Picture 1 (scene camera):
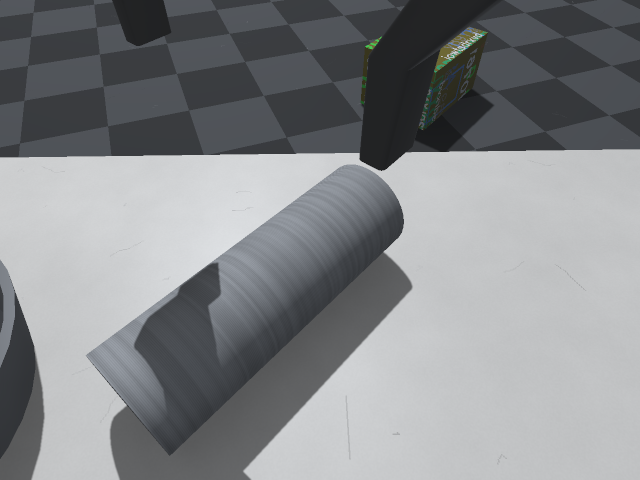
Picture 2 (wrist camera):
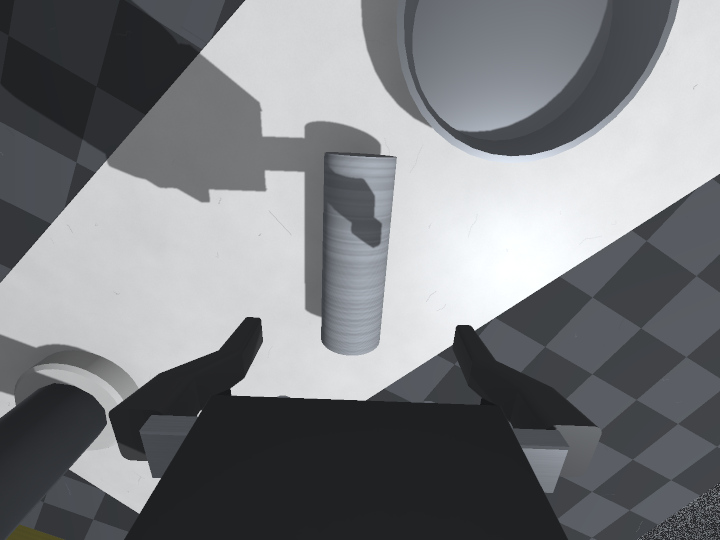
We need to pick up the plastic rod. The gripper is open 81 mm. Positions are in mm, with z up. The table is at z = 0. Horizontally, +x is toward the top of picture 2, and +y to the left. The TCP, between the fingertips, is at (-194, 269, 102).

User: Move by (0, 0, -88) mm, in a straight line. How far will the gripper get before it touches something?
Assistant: All the way
